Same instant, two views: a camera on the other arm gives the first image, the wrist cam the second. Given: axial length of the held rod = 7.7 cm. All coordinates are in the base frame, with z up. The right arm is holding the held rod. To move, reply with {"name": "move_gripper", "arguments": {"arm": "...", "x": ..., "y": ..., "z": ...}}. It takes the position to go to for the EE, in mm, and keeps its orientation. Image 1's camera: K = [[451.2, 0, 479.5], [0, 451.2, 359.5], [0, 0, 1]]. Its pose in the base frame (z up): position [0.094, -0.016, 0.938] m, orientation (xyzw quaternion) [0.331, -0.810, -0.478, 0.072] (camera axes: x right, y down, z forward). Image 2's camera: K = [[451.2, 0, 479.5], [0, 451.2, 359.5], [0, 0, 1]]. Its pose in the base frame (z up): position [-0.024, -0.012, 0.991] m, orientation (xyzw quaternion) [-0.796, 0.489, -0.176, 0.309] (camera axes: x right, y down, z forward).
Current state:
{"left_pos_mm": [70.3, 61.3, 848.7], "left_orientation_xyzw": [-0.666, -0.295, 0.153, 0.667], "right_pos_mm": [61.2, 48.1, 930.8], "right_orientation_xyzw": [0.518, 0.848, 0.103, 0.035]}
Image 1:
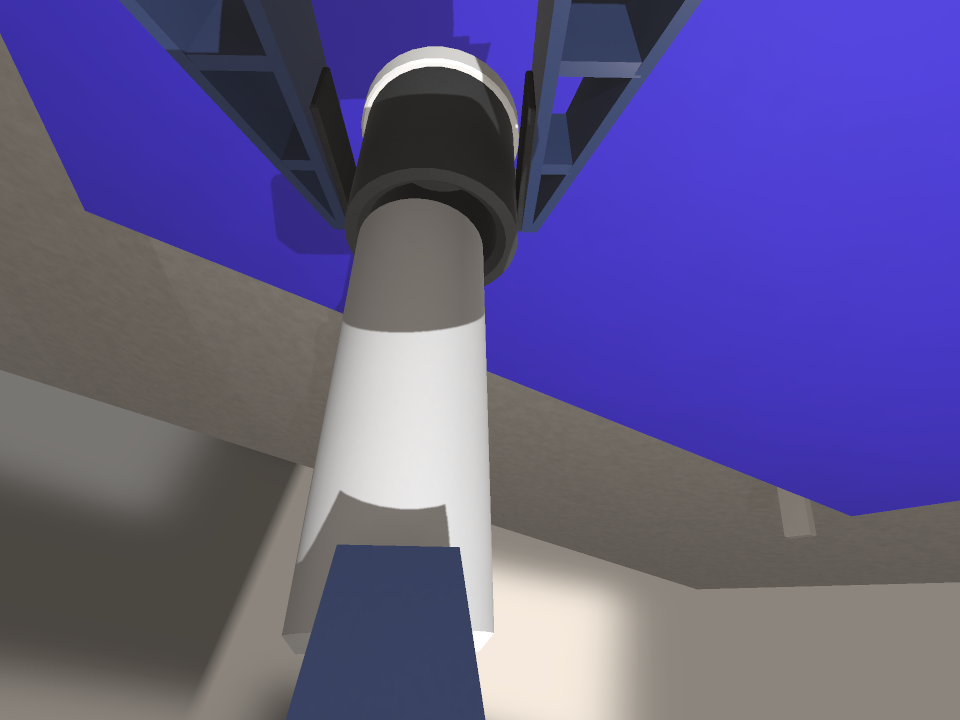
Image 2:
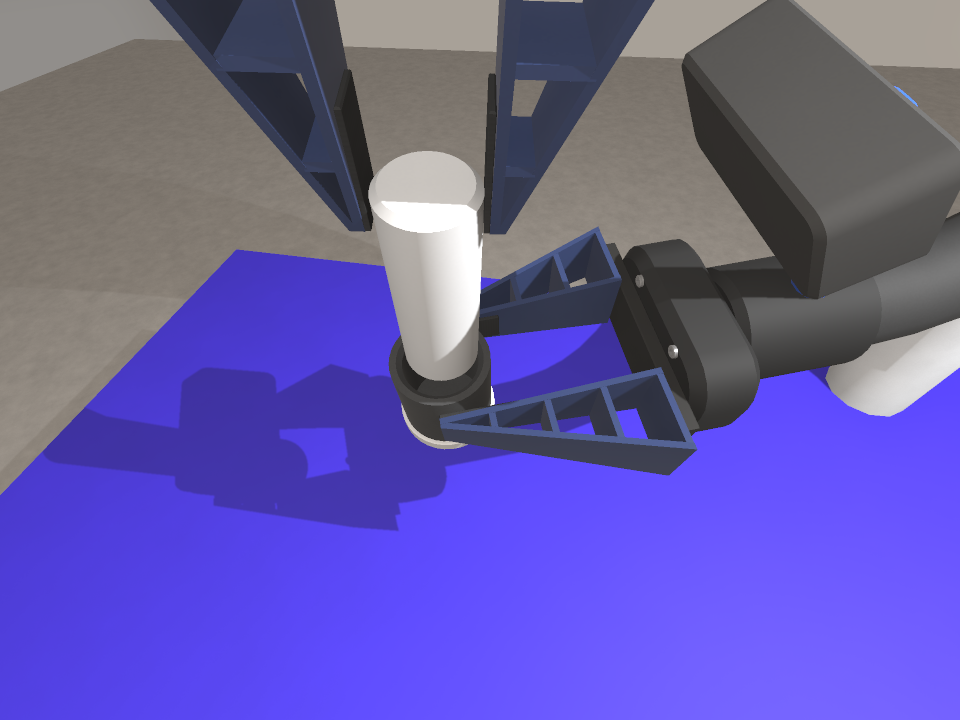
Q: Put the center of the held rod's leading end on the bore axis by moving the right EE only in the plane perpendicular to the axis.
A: {"name": "move_gripper", "arguments": {"arm": "right", "x": 58.8, "y": 47.9, "z": 930.3}}
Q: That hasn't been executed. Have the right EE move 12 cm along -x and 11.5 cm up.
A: {"name": "move_gripper", "arguments": {"arm": "right", "x": -58.8, "y": 48.1, "z": 1045.8}}
